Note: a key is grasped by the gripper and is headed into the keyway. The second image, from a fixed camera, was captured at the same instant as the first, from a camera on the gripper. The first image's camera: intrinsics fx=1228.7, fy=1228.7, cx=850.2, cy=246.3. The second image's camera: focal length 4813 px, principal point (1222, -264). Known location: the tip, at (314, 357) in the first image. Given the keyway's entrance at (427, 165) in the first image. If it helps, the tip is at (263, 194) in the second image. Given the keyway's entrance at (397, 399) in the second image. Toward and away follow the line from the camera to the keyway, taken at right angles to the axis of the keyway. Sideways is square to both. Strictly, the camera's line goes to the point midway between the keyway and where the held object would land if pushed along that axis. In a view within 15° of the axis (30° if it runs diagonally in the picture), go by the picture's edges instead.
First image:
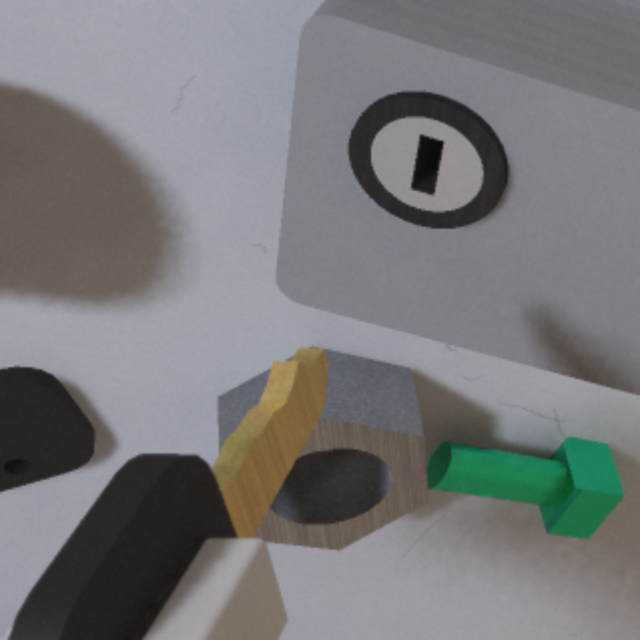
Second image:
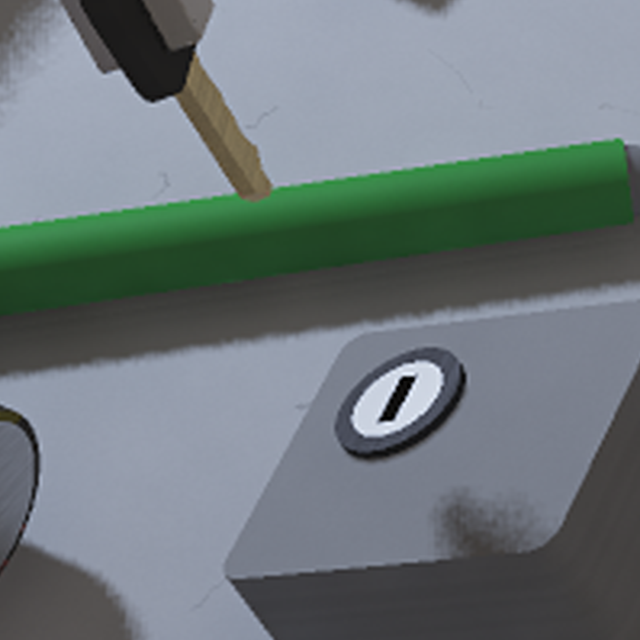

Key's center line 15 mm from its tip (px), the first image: (253, 459)
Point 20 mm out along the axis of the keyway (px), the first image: (375, 257)
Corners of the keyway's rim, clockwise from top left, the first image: (420, 133), (444, 141), (434, 195), (410, 189)
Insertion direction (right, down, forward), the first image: [0.02, -0.58, 0.81]
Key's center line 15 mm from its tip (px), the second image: (210, 111)
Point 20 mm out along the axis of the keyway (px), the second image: (327, 299)
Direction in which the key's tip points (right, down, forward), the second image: [0.38, 0.79, 0.48]
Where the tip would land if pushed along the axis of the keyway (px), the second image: (401, 391)
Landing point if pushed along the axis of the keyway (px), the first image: (429, 155)
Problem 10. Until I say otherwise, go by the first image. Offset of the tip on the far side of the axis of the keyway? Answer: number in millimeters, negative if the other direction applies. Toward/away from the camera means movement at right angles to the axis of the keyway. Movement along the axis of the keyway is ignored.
-1.5
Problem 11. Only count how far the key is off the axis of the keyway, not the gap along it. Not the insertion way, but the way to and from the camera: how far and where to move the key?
1.5 mm farther from the camera
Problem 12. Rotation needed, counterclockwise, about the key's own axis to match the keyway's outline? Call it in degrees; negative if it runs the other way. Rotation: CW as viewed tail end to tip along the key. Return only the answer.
-19.0
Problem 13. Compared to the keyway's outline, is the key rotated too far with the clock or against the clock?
against
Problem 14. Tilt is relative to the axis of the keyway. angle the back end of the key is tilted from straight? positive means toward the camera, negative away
+2.6°
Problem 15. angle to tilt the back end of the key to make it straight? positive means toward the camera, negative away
-2.6°
